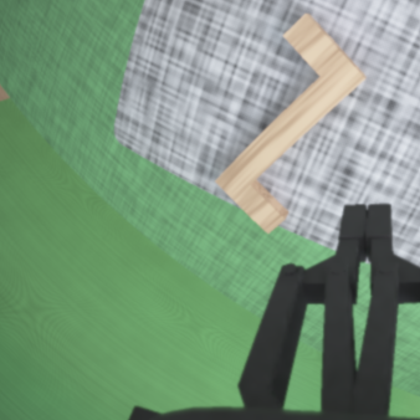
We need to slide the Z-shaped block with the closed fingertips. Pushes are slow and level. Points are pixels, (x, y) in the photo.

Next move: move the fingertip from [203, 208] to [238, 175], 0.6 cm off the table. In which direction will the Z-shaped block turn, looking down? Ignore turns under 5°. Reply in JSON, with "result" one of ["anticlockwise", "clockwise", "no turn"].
{"result": "no turn"}
